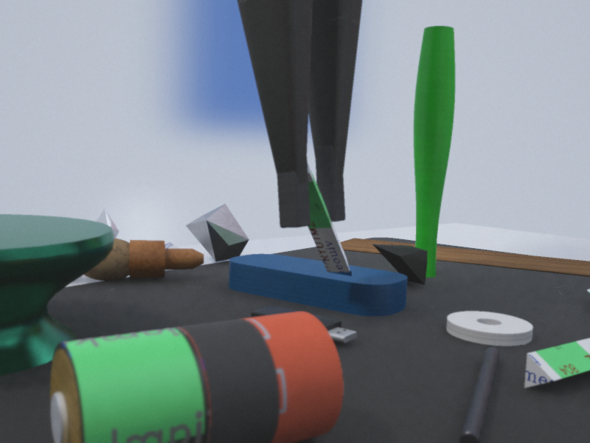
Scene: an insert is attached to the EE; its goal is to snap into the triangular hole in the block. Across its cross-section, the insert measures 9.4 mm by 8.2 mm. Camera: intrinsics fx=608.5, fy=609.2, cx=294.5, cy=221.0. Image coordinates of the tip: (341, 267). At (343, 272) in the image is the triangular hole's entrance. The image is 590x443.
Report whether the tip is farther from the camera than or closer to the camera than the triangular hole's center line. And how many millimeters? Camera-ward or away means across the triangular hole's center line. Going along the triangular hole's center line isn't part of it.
24.5 mm closer

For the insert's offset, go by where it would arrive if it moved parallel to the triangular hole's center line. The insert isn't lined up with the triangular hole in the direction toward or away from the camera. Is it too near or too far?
Too near

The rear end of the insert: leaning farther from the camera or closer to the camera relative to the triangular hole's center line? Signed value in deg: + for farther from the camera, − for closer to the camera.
-28

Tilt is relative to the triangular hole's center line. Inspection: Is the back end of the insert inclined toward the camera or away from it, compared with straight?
The back end is inclined 28° toward the camera.
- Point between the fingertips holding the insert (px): (314, 223)
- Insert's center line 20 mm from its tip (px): (323, 224)
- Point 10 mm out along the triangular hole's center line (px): (344, 248)
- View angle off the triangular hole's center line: 79°
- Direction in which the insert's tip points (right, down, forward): [0.35, 0.79, 0.50]
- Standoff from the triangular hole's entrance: 6.8 mm
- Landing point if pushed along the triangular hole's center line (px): (340, 285)
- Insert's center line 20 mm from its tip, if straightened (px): (343, 212)
